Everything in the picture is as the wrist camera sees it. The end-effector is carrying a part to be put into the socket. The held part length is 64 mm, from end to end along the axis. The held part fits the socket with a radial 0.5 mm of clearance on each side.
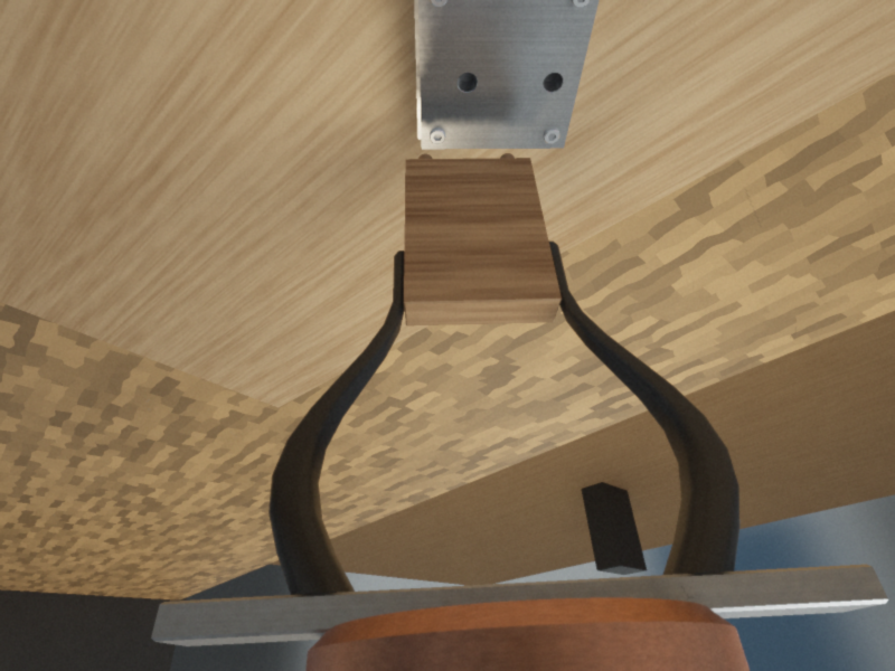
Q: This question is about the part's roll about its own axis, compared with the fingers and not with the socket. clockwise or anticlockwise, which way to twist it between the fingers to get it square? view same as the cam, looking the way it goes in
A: anticlockwise
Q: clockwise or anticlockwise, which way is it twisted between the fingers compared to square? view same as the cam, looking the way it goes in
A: clockwise
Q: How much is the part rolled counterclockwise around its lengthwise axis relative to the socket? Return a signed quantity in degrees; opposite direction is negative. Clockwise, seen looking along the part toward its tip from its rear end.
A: 0
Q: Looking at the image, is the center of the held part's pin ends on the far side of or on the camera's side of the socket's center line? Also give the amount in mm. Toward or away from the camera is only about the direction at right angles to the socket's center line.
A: 16 mm to the far side
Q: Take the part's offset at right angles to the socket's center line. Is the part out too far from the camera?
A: Yes
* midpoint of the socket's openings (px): (510, 82)
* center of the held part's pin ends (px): (466, 158)
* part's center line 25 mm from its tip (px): (471, 210)
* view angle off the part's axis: 36°
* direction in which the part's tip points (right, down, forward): [-0.04, -0.82, 0.57]
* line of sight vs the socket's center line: 30°
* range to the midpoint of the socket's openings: 17.7 cm
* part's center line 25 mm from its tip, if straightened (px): (471, 210)
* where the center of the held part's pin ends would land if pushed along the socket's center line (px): (464, 138)
